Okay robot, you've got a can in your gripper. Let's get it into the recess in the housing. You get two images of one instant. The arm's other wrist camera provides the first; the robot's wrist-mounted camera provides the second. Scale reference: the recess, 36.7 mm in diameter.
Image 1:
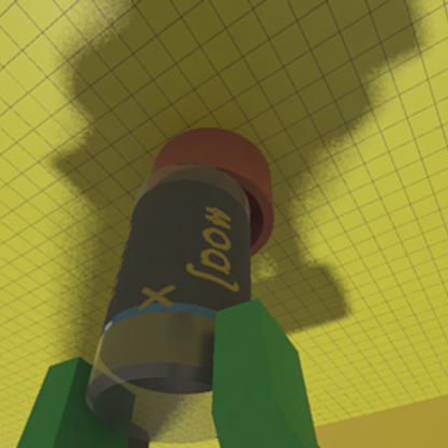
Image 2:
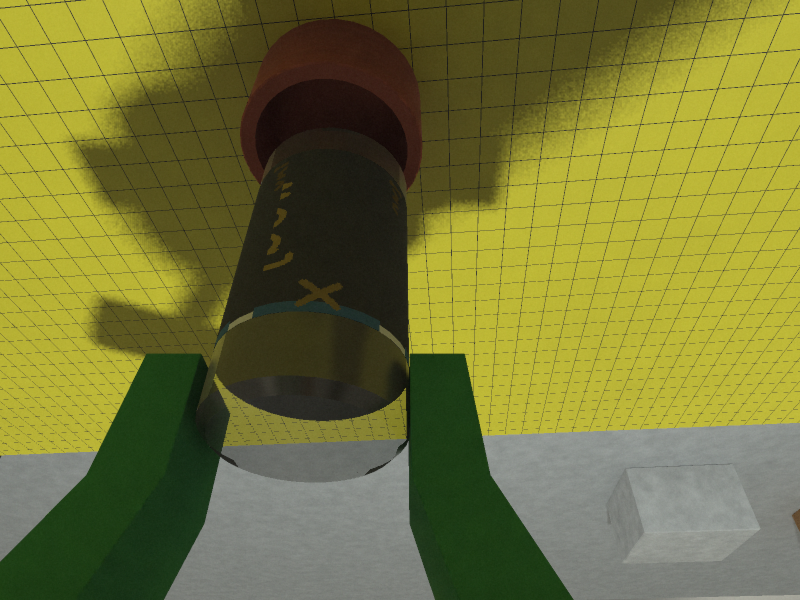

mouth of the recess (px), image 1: (209, 222)
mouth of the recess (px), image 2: (332, 152)
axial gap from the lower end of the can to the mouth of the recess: 1.9 mm
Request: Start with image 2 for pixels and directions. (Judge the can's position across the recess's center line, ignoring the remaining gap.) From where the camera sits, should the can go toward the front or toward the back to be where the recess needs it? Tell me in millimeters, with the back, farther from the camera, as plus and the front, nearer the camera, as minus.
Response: -8.6 mm
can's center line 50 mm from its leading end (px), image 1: (178, 336)
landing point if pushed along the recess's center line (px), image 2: (337, 182)
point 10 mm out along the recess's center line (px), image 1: (207, 243)
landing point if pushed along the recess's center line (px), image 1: (194, 204)
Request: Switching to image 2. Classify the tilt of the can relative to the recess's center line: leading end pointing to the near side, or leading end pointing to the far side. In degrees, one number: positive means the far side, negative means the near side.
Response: 0
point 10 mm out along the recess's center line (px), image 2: (328, 176)
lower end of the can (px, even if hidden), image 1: (193, 207)
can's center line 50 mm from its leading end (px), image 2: (315, 346)
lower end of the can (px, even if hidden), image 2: (336, 186)
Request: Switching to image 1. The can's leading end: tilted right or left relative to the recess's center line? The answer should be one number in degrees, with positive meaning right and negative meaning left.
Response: 0
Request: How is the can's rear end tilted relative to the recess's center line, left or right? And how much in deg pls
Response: 0°
